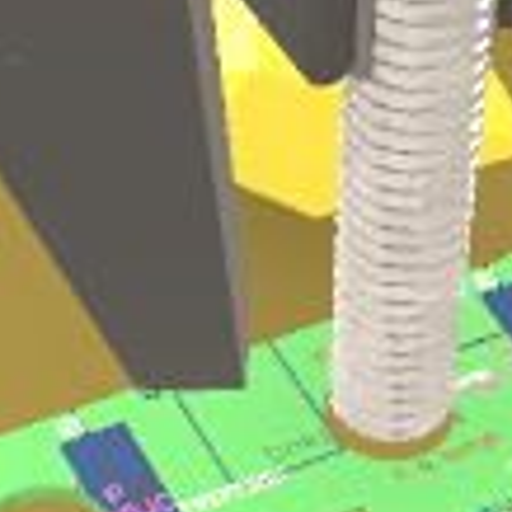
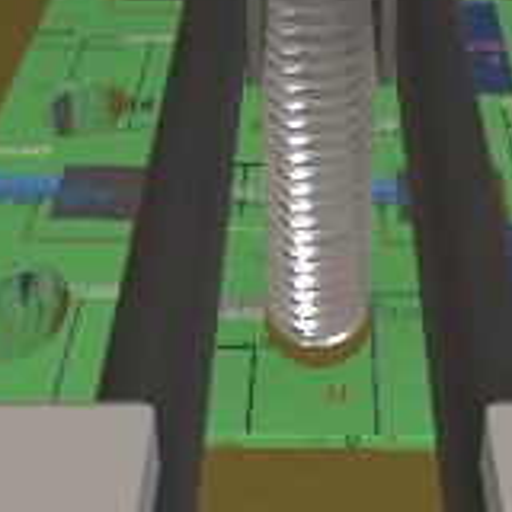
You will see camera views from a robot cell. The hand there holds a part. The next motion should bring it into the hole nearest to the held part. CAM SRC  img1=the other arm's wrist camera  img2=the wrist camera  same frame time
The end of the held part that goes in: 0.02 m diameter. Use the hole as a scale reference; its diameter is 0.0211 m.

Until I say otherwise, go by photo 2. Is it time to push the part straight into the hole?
Yes. It's lined up and straight, so push it straight in.
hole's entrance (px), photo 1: (389, 410)
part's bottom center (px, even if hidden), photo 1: (390, 398)
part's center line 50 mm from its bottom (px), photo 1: (408, 158)
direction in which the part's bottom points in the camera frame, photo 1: [-0.06, 0.67, 0.74]
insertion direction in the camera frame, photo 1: [-0.06, 0.67, 0.74]
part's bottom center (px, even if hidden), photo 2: (318, 300)
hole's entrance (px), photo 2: (318, 313)
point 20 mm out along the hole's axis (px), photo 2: (317, 236)
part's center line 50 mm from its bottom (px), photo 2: (318, 93)
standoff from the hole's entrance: 3.1 mm
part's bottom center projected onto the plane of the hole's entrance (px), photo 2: (318, 312)
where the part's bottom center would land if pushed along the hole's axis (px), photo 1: (389, 411)
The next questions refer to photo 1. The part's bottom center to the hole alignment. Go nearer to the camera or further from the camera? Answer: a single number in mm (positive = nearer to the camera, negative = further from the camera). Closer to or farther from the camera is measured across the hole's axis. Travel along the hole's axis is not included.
-0.1
